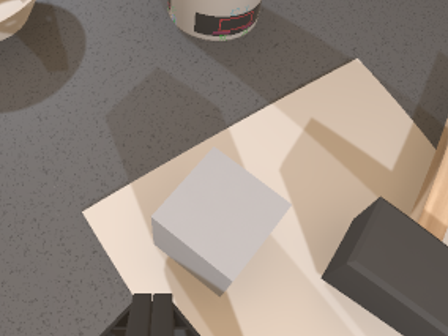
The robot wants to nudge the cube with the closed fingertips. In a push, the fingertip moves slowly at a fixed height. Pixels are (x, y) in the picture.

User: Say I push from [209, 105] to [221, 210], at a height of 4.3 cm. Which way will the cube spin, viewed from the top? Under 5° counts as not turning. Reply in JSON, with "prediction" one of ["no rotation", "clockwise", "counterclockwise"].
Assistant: {"prediction": "no rotation"}
